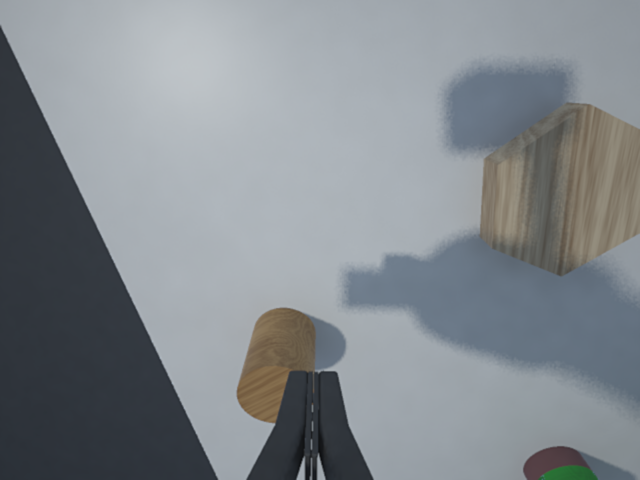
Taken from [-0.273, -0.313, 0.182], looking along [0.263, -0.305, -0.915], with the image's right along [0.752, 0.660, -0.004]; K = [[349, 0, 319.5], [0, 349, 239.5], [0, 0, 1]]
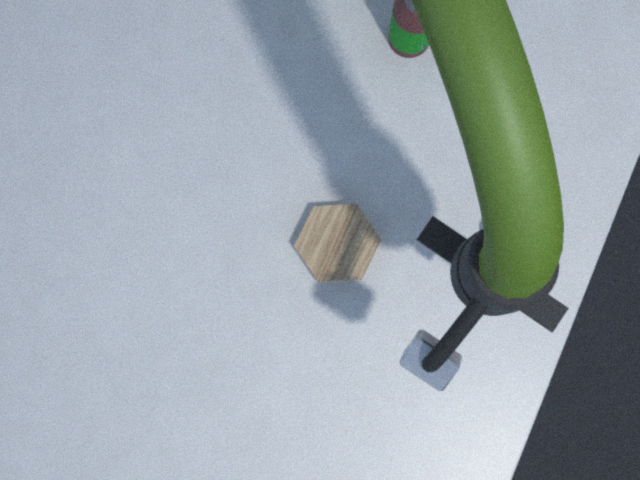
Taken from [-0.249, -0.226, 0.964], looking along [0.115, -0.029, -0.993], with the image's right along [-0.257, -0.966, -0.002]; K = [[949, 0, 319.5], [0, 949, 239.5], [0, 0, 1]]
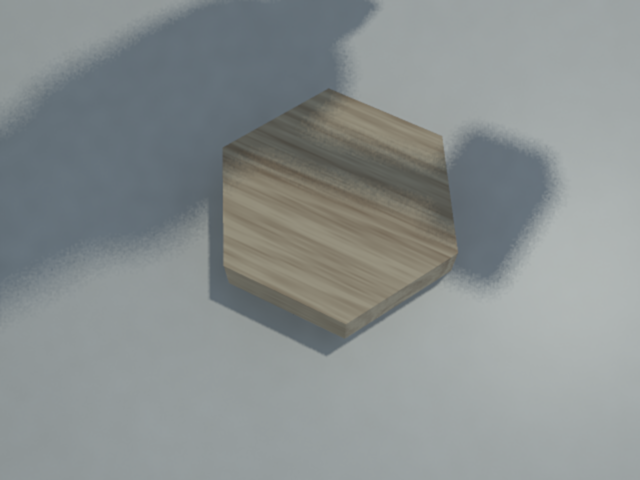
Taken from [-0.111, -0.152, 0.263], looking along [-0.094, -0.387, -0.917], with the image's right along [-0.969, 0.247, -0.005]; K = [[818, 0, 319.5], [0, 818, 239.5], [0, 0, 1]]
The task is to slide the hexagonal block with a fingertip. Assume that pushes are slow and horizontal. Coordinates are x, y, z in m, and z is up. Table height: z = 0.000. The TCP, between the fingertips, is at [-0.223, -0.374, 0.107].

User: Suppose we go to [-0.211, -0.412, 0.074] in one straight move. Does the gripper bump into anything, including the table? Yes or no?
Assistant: No
